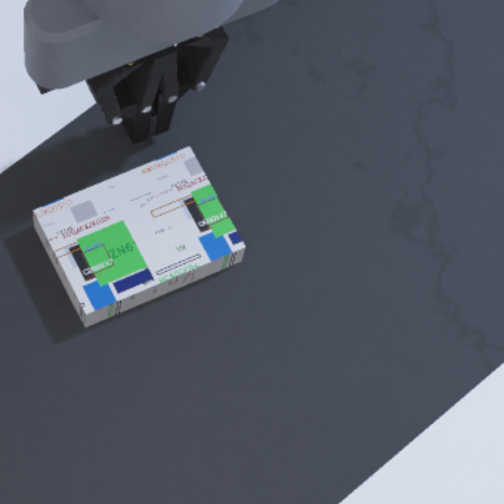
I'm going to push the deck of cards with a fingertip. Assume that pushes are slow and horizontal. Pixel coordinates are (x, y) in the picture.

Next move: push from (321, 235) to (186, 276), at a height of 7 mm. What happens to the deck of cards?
It slides, and turns clockwise by about 20° (seen from above).
